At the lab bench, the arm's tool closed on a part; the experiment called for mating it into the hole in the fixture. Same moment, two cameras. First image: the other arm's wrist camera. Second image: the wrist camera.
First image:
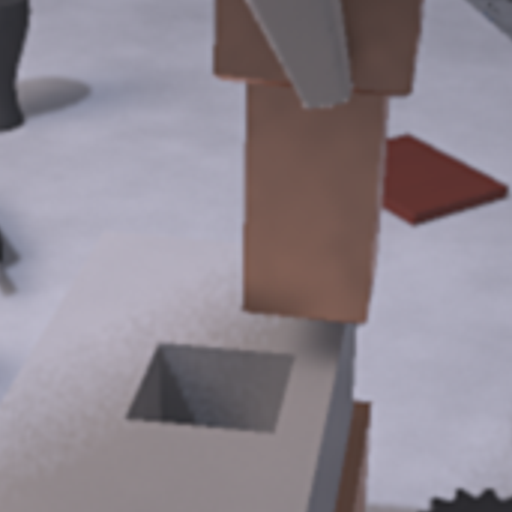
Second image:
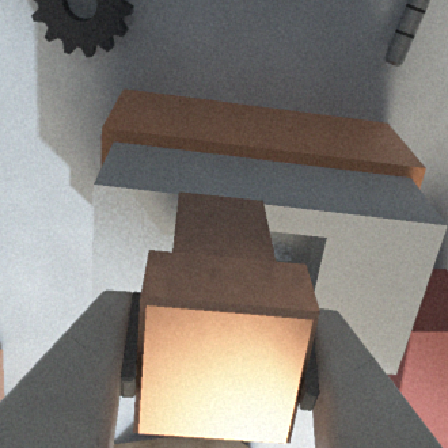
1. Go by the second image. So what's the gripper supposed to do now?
Shift the part 13.6 mm right and 15.6 mm away from the camera. Then slide it straight in.
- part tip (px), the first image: (311, 291)
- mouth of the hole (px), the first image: (213, 385)
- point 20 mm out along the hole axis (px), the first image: (212, 265)
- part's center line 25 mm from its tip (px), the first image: (319, 140)
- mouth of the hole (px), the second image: (276, 271)
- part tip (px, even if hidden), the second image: (216, 233)
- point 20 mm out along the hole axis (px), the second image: (284, 313)
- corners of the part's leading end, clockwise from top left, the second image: (182, 194), (259, 202), (248, 270), (176, 263)
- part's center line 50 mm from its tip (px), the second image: (220, 362)
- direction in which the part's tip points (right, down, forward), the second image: [-0.03, -0.52, 0.85]
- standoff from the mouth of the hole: 8.0 mm
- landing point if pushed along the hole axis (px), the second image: (216, 219)
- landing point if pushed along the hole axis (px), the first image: (310, 335)
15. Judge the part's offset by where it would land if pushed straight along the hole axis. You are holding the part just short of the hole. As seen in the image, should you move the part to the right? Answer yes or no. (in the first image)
No
